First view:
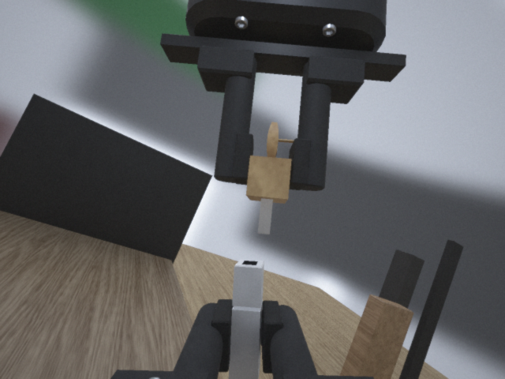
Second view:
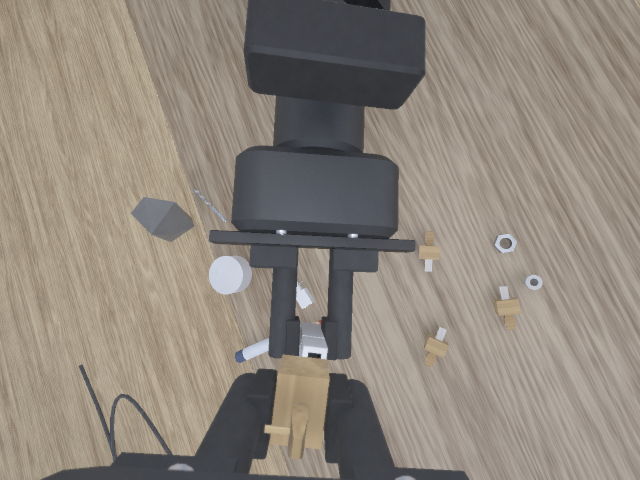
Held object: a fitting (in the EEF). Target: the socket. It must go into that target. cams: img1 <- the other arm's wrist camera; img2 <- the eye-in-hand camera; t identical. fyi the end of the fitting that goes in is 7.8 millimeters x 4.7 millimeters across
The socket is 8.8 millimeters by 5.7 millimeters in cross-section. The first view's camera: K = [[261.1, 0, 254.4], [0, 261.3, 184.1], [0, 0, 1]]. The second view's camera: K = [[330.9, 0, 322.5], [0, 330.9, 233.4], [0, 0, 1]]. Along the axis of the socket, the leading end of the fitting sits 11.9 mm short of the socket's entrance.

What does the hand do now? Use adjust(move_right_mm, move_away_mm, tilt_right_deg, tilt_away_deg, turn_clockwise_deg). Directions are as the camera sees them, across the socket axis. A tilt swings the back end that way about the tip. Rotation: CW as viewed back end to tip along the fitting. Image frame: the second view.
adjust(4.7, 2.2, 4, -1, 2)
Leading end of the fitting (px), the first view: (263, 233)
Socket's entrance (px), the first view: (250, 262)
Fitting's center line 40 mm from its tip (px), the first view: (273, 138)
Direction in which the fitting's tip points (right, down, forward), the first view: [-0.10, 0.98, -0.14]
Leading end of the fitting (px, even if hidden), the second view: (302, 370)
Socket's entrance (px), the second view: (313, 363)
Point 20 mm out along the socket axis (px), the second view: (316, 383)
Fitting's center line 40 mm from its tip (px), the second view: (297, 433)
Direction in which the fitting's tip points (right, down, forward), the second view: [-0.03, -0.01, 1.00]
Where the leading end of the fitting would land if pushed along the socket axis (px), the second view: (301, 359)
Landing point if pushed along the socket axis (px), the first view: (262, 264)
